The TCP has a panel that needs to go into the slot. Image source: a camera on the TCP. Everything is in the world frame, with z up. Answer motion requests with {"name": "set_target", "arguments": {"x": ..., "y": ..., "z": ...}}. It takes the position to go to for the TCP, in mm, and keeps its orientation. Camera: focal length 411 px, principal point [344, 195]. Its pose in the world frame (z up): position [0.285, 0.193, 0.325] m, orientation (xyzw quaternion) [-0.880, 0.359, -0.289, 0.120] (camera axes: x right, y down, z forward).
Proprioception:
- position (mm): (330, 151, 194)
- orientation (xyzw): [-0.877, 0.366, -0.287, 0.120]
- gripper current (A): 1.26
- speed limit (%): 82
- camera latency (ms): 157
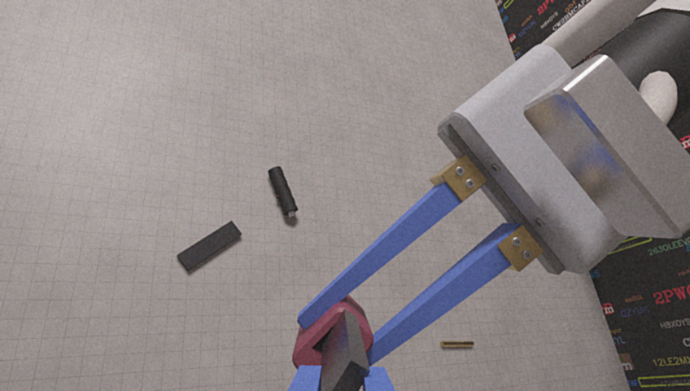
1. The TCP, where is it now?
(330, 151, 194)

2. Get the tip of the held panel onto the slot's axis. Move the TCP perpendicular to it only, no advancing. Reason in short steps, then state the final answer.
Now at (330, 151, 194)
Move by (-4, 0, -2)
x: 330 - 4 = 326
y: 151 + 0 = 151
z: 194 - 2 = 192
So: {"name": "set_target", "arguments": {"x": 326, "y": 151, "z": 192}}
